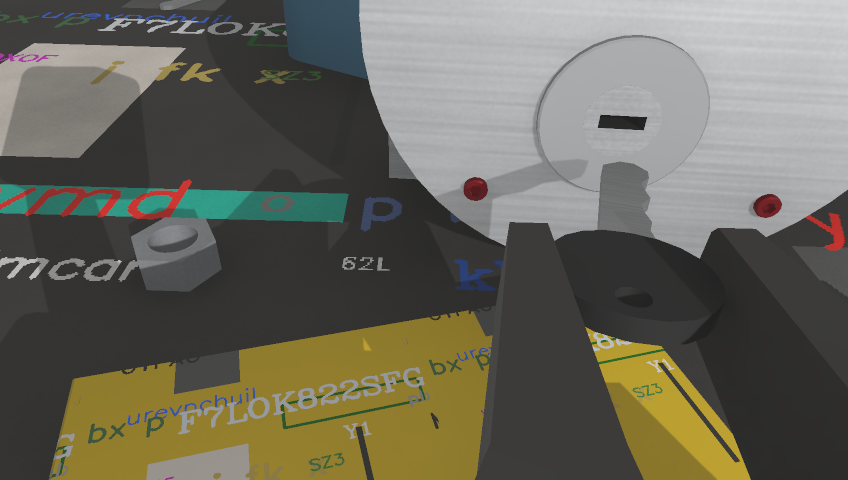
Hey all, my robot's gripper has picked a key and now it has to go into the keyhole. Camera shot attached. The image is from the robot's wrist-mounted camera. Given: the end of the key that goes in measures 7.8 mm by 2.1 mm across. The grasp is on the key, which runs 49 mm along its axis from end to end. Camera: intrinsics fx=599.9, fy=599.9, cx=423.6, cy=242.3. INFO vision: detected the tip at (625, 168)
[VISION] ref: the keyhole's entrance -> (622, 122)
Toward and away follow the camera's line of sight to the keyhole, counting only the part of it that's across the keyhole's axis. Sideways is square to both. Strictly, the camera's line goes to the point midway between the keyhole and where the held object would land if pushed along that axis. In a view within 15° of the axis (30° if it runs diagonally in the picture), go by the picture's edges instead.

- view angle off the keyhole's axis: 28.3°
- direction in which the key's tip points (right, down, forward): [0.27, -0.44, 0.85]
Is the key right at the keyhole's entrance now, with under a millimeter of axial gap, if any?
no
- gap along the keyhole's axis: 8.9 mm
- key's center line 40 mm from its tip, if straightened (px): (695, 332)
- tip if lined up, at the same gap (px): (632, 145)
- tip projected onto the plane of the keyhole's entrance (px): (615, 144)
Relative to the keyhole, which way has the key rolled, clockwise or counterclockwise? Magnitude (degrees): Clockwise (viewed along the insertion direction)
clockwise, 0.7°
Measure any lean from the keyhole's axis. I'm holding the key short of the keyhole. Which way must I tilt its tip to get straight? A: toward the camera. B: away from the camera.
A
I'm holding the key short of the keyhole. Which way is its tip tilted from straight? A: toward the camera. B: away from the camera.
B
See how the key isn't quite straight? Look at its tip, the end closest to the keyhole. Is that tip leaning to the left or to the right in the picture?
Right
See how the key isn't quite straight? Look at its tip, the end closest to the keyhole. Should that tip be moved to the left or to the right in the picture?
Left
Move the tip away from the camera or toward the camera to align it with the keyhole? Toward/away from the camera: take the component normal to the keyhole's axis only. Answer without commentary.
toward
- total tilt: 15.1°
